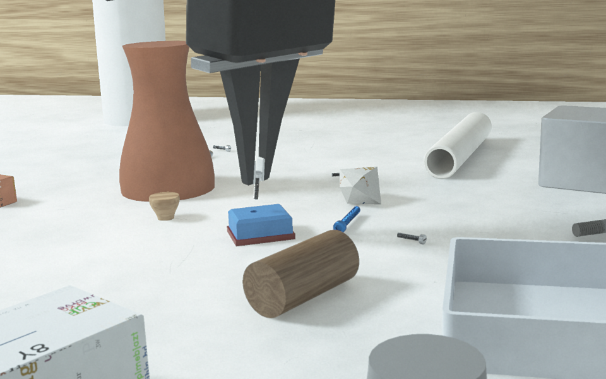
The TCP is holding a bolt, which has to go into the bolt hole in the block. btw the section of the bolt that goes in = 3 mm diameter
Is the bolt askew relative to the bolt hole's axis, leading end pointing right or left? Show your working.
Leading end at [255, 198]
10 mm back along its center line: [256, 183]
If it were straight, that would be at [255, 182]
The difference has a component of 1.7 px right
At about 1.7 px/mm, that's 1.7 / 1.7 = 1.0 mm
Its top leans asin(1.0 / 10) = 6° that way, so its leading end points left
Answer: left
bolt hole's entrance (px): [253, 211]
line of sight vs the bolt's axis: 65 degrees
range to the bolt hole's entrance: 48.1 cm
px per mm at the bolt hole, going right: 1.7
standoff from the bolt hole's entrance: 8.0 mm
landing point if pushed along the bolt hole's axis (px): [256, 211]
